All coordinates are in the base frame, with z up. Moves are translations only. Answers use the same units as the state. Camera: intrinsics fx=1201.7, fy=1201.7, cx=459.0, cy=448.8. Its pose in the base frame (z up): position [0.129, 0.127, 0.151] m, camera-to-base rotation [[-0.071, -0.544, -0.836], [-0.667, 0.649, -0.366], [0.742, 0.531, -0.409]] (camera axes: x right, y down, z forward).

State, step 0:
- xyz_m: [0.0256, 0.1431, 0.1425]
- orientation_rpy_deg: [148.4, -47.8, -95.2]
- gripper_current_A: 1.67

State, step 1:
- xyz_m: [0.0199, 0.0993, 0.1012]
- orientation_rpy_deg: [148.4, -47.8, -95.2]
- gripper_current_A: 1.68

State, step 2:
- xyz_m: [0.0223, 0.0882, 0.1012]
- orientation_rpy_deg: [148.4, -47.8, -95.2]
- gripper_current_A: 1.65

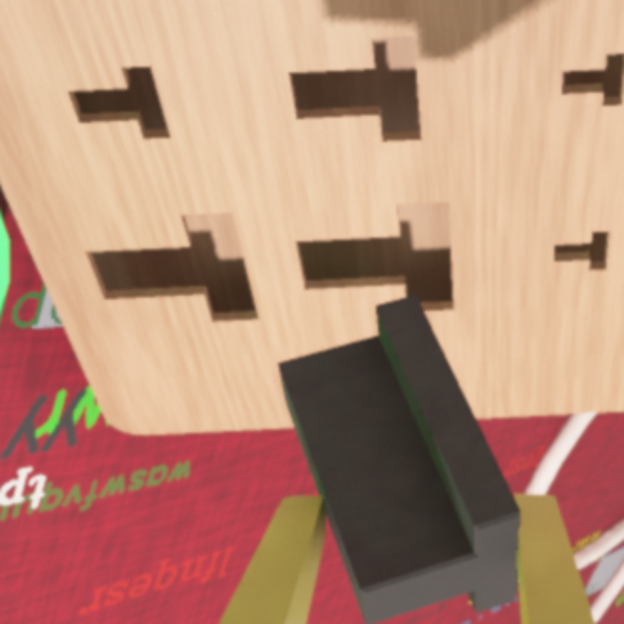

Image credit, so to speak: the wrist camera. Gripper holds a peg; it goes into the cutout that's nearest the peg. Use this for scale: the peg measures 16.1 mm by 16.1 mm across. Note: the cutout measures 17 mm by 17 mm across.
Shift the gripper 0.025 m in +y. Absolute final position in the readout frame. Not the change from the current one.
[0.0223, 0.1132, 0.1012]
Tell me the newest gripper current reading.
1.65 A
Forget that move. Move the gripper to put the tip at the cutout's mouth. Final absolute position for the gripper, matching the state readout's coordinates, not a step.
[0.0200, 0.0545, 0.0682]
